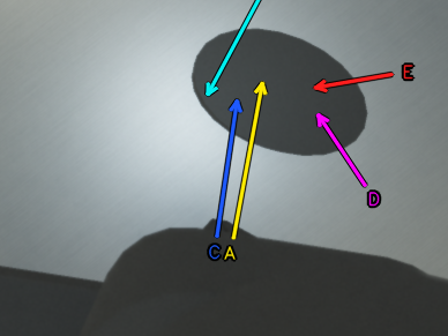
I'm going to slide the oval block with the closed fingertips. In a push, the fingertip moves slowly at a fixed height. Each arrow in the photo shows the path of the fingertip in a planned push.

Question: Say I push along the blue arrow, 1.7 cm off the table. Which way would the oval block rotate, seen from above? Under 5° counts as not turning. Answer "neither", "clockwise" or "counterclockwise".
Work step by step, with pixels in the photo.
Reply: The push goes from (217, 236) to (237, 101).
In the photo, it goes mostly up.
The center of mass is at (273, 93).
The push's line passes left of the center of mass.
Pushing up, left of the center of mass, turns it clockwise.
Answer: clockwise
